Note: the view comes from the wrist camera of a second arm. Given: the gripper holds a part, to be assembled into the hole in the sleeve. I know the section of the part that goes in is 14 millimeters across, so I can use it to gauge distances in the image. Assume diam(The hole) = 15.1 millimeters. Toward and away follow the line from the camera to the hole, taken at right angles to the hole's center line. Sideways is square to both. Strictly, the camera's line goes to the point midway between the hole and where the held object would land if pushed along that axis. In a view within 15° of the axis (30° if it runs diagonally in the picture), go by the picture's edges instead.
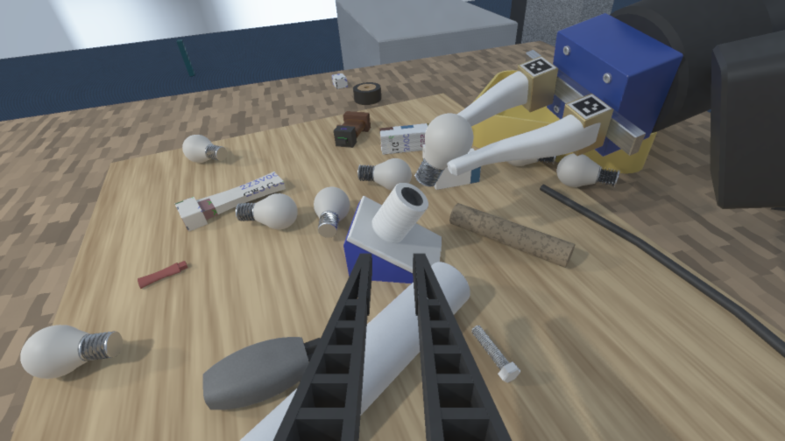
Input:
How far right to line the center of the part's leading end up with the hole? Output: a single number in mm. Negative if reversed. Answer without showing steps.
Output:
-0.2
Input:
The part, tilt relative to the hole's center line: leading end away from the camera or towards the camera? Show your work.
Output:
If it were straight, the part would be seen about 60° from end-on
It's seen about 62° from end-on
Its rear end leans 62 - 60 = 2° away from the camera, so its leading end points towards the camera
=> towards
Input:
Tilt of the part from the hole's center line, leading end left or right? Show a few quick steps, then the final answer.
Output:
Leading end at [424, 180]
30 mm back along its center line: [448, 138]
If it were straight, that would be at [452, 142]
The difference has a component of 5.9 px left
At about 1.79 px/mm, that's 5.9 / 1.79 = 3.3 mm
Its rear end leans asin(3.3 / 30) = 6° that way, so its leading end points right
=> right
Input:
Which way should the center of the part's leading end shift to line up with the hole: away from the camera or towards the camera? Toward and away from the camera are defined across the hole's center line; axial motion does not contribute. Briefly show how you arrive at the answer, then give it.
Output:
Leading end at [424, 180], hole at [412, 196]
Gap along the axis ≈ 7.3 mm
Pushed straight in, it lands at [418, 188]
Its miss has a component of 10.2 px away from the camera
Scale that way ≈ 0.89 px/mm
Offset = 10.2 / 0.89 = 11.5 mm
=> towards
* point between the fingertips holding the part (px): [438, 151]
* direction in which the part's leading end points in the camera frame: [-0.40, 0.72, 0.58]
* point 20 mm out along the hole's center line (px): [430, 172]
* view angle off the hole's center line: 57°
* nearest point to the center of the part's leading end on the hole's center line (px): [418, 188]
